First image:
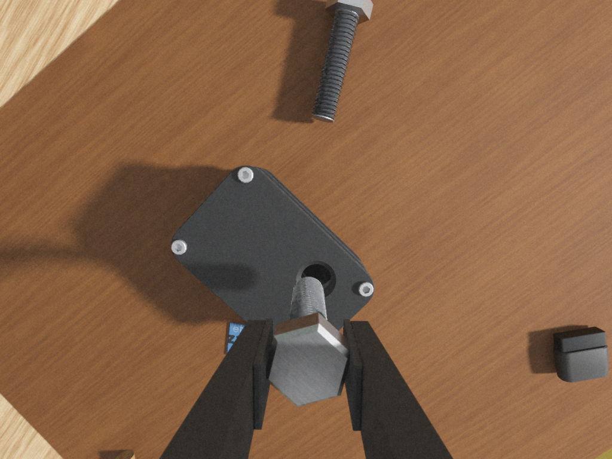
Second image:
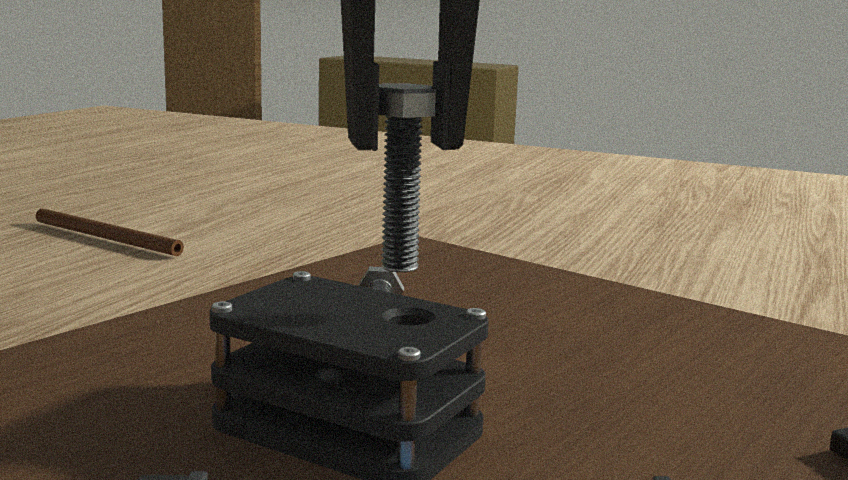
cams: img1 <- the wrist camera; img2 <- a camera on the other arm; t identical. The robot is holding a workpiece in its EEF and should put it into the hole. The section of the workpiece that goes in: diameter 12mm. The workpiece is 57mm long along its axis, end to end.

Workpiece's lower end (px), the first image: (308, 290)
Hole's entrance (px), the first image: (316, 280)
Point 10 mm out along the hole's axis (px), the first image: (316, 287)
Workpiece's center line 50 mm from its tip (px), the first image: (307, 353)
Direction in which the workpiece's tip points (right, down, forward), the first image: [0.01, -0.14, 0.99]
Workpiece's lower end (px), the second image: (399, 267)
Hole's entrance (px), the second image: (408, 316)
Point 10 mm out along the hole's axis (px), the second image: (409, 286)
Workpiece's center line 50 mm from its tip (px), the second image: (403, 110)
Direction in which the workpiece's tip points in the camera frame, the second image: [-0.03, 0.97, 0.26]
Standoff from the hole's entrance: 16.3 mm
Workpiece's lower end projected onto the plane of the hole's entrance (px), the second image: (398, 316)
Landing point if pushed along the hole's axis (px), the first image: (308, 278)
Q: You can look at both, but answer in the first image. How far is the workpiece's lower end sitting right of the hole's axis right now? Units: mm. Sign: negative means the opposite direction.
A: -3.3
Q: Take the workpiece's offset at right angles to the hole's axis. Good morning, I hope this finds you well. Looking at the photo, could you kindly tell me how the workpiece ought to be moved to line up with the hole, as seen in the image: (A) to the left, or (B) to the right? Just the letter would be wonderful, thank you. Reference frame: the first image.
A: B
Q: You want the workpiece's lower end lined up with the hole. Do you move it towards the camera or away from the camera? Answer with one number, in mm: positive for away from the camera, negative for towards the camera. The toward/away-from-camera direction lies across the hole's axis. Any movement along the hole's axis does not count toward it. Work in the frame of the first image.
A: 0.7
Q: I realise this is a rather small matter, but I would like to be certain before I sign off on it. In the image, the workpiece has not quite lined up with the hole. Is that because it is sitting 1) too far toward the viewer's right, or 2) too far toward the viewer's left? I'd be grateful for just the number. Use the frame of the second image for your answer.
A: 2
